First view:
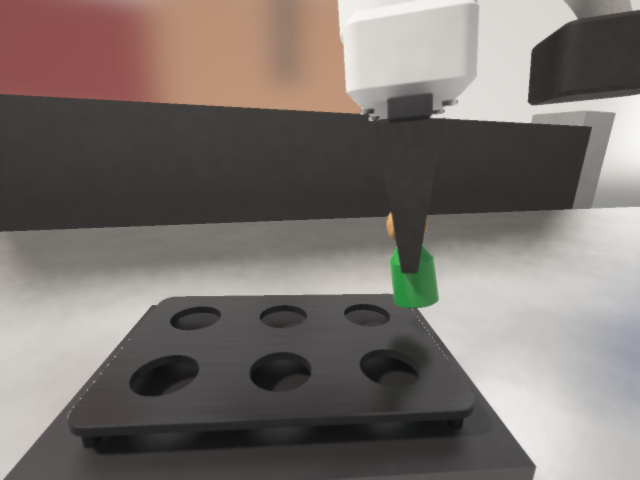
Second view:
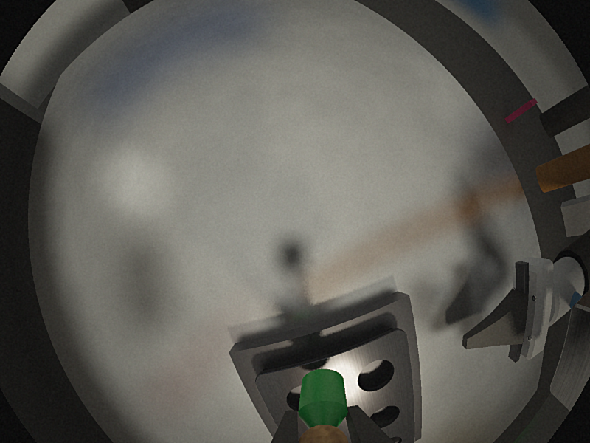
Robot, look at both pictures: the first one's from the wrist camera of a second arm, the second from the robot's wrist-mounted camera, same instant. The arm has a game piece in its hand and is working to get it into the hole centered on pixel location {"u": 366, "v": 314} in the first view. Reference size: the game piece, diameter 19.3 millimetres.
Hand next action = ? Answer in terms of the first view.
Swing the game piece's back end 13° to the right and 6° nearer to the camera, pivoting on its leading end. Shift the game piece 21.8 mm to the left and 5.5 mm further from the camera. Then push it straight in.
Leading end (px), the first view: [416, 301]
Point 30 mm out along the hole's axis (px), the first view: [371, 255]
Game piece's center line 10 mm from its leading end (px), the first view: [413, 279]
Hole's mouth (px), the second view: [306, 399]
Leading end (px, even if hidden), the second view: [322, 382]
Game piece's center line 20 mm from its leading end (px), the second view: [323, 415]
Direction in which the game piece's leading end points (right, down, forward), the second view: [0.11, -0.11, 0.99]
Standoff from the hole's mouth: 12.8 mm
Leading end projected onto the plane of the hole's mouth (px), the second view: [319, 368]
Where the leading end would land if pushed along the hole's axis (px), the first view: [413, 326]
